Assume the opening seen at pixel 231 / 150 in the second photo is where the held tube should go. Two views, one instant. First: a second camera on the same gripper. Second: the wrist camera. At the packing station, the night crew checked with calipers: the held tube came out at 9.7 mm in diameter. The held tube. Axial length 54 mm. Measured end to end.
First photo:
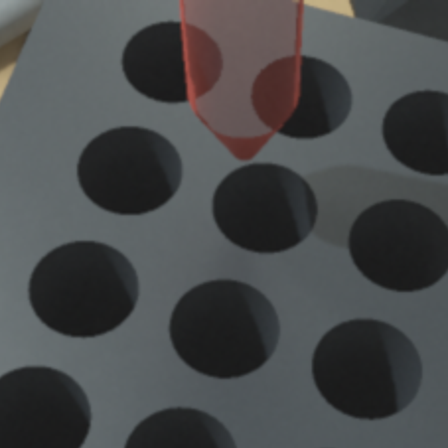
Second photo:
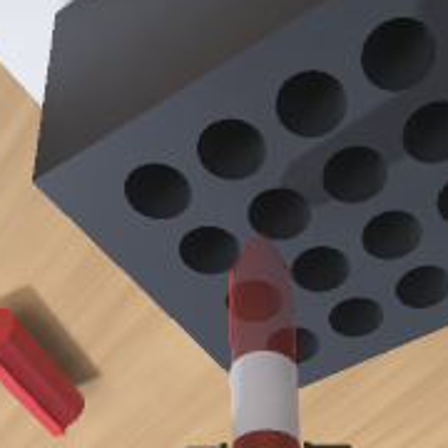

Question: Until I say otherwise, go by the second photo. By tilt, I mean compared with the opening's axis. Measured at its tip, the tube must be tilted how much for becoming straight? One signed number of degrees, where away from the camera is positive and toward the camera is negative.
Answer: +3°
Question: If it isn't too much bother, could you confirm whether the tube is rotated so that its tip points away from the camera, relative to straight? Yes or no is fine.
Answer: No
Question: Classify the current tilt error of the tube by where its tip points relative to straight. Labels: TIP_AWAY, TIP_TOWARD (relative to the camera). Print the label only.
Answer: TIP_TOWARD
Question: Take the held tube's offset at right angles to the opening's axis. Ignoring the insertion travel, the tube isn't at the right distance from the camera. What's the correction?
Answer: Bring it closer to the camera.
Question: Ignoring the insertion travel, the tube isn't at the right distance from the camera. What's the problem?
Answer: It's too far from the camera.
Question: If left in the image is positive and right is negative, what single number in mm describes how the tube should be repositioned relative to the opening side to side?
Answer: +3.8 mm
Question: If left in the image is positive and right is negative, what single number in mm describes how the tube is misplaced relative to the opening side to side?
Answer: -3.8 mm
